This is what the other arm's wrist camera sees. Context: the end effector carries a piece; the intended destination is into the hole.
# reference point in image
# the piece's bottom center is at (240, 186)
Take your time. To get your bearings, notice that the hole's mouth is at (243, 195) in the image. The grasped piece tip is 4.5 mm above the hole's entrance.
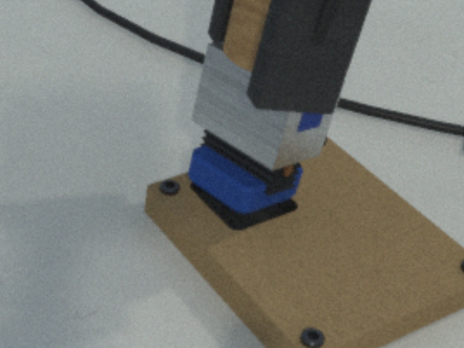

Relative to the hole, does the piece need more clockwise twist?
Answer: Yes.

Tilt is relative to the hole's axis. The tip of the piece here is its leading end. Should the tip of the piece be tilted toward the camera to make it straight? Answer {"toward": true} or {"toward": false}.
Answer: {"toward": false}

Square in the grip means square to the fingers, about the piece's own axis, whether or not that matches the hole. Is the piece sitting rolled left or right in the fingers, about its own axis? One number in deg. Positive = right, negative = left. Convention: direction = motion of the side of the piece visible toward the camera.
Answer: 31
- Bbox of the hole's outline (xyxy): [185, 162, 302, 233]
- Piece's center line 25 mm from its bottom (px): (260, 116)
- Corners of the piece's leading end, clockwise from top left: (185, 177), (239, 161), (295, 196), (242, 215)
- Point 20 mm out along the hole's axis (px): (254, 146)
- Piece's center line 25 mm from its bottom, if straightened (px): (255, 121)
